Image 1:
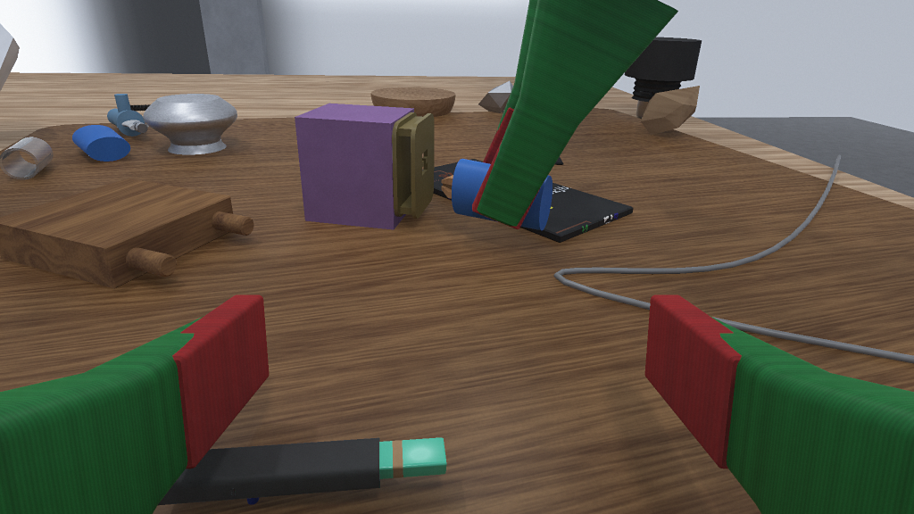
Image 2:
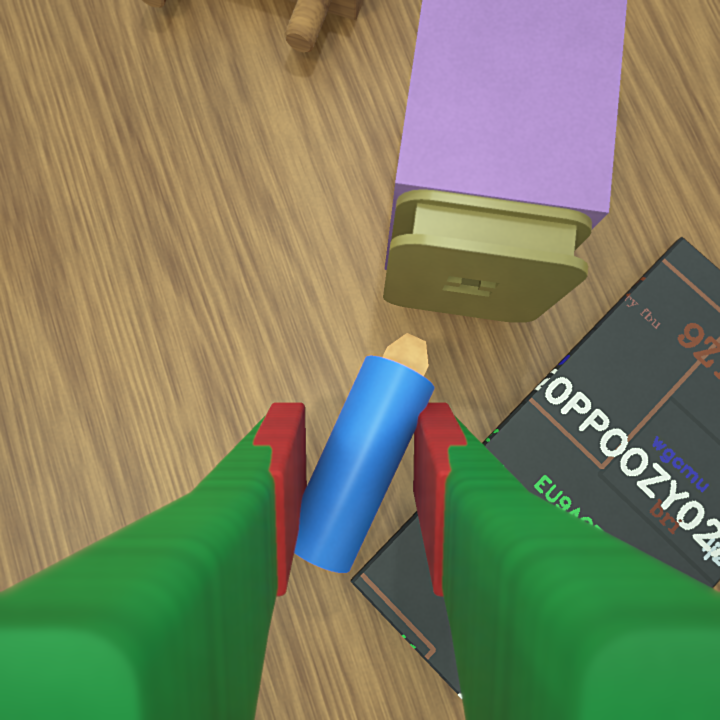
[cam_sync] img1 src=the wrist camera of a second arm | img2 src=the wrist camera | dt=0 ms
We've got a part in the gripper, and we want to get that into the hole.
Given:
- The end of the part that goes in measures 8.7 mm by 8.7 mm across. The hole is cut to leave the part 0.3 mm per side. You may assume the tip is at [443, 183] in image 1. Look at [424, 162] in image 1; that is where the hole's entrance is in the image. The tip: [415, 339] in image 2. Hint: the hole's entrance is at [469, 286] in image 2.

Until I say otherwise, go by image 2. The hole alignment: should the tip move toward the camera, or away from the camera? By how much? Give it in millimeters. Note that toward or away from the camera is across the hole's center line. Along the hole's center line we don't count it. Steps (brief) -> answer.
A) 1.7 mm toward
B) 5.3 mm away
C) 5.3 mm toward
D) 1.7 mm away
Image 2: tip at [415, 339], hole at [469, 286]
Image 1: tip at [443, 183], hole at [424, 162]
Let g be the gap along the axis, d the offset away from image 2's camera, and s the offset to the right in image 2
s ≈ -9.1 mm
In image 2 it looks 11.4 mm out along the axis: 0.95 g + 0.3 d + 0.01 s = 11.4
In image 1 it looks 8.3 mm across the axis (down is positive): 0.93 d - 0.37 s = 8.3
Solving: g = 10.4 mm, d = 5.3 mm
Answer: C
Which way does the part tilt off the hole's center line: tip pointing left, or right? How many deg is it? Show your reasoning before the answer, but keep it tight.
Tip at [415, 339]
30 mm back along its center line: [351, 477]
If it were straight, that would be at [394, 491]
The difference has a component of 44.4 px left
At about 5.2 px/mm, that's 44.4 / 5.2 = 8.5 mm
Its back end leans asin(8.5 / 30) = 16° that way, so its tip points right
Answer: Right, 16°
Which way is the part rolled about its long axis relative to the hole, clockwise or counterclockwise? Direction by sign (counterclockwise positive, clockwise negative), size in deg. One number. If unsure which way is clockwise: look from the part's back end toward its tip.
-1
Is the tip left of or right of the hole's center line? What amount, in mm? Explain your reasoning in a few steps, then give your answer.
Tip at [415, 339], hole at [469, 286]
Gap along the axis ≈ 10.4 mm
Pushed straight in, it lands at [422, 289]
Its miss has a component of 46.6 px left
Scale that way ≈ 5.11 px/mm
Offset = 46.6 / 5.11 = 9.1 mm
Answer: Left, 9.1 mm
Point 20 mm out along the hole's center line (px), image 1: [470, 165]
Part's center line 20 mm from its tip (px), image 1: [486, 191]
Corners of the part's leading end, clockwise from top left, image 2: [407, 332], [425, 341], [423, 345], [405, 336]
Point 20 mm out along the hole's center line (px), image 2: [457, 389]
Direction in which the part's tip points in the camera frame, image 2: [0.42, -0.90, 0.14]
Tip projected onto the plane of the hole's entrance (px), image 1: [419, 181]
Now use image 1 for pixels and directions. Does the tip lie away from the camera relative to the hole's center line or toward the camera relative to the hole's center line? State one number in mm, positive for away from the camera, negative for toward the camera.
-6.4
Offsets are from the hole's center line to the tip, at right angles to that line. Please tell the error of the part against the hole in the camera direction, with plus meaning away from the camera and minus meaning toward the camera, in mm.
-6.4 mm
